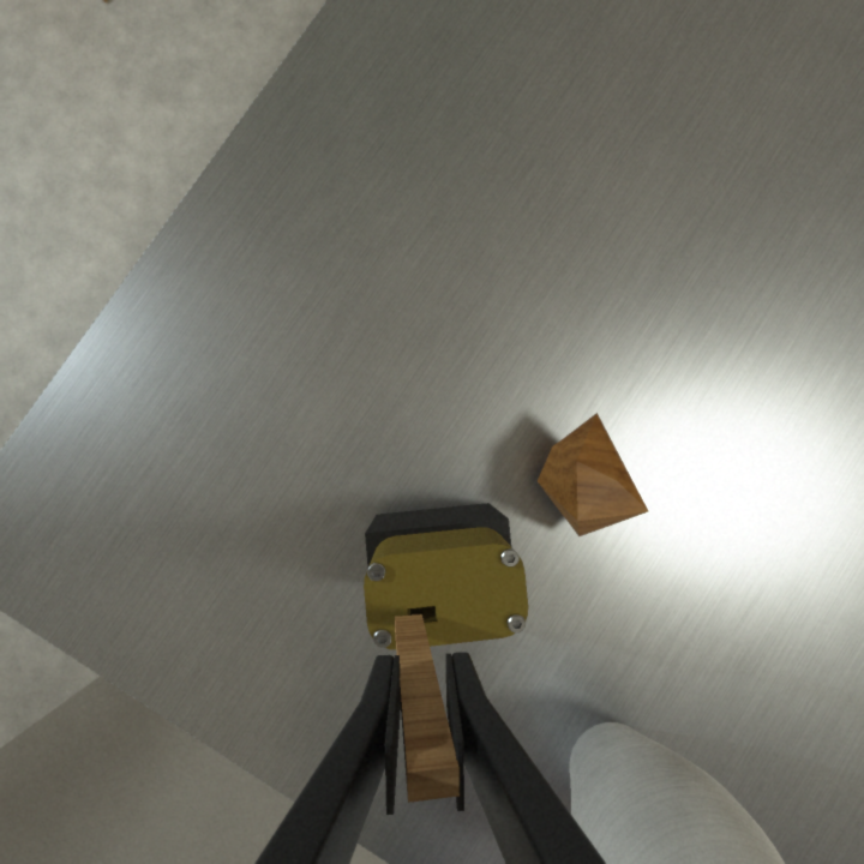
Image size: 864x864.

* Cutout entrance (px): (422, 615)
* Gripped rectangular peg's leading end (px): (408, 623)
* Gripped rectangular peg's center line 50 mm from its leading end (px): (421, 709)
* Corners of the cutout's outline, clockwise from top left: (408, 609), (435, 606), (436, 621), (409, 624)
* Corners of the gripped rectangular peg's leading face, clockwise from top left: (394, 616), (421, 614), (422, 629), (395, 631)
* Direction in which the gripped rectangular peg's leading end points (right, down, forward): [-0.12, 0.03, 0.99]
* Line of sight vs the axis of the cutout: 22°
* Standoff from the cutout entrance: 4 mm
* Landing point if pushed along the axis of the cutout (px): (408, 618)

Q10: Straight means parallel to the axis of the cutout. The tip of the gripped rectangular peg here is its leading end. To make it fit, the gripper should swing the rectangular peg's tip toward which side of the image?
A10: Right

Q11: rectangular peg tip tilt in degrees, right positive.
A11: -5

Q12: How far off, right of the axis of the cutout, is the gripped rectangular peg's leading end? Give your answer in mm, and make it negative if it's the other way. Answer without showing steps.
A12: -5

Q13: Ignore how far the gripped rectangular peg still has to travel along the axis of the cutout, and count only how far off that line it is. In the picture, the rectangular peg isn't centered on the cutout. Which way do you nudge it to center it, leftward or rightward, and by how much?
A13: Rightward, 5 mm

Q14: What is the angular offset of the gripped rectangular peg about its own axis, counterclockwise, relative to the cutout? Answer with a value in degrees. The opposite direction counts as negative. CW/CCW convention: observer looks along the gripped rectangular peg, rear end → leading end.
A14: -4

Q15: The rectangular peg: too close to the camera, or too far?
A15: Too far

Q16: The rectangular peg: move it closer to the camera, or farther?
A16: Closer
